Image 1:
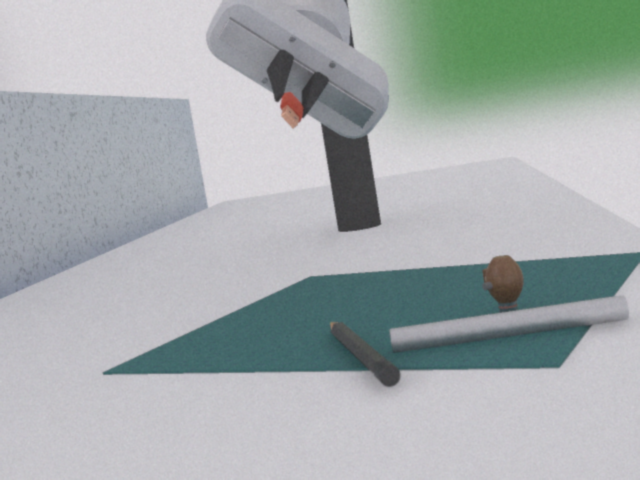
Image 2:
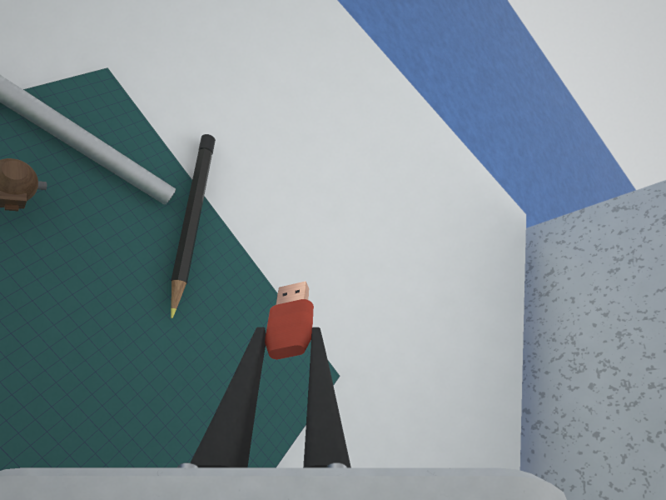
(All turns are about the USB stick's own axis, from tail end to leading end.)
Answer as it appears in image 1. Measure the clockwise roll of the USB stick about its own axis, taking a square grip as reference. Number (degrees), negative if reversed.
16

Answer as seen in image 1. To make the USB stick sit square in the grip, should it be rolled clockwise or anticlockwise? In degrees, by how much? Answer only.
16 degrees anticlockwise
